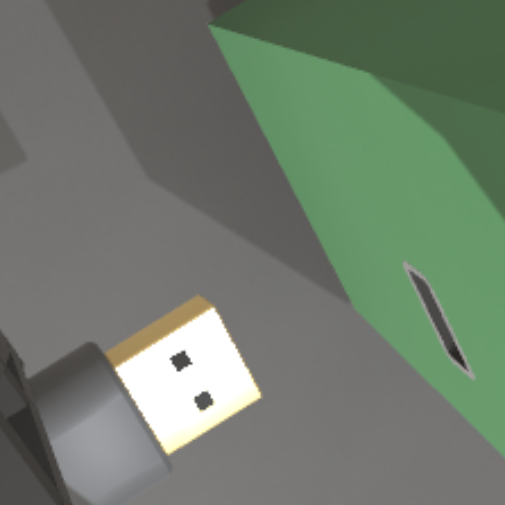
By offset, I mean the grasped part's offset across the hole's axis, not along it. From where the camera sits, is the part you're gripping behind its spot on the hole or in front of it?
In front
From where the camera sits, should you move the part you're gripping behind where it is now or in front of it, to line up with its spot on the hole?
Behind
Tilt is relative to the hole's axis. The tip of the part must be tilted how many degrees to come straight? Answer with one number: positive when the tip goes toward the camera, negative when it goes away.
+8°
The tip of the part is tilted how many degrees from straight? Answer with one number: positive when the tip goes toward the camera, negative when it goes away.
-8°
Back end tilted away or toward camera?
toward
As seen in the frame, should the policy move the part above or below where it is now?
Below
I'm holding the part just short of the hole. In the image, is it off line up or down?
up
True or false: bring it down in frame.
True
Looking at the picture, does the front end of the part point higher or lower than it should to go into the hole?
higher
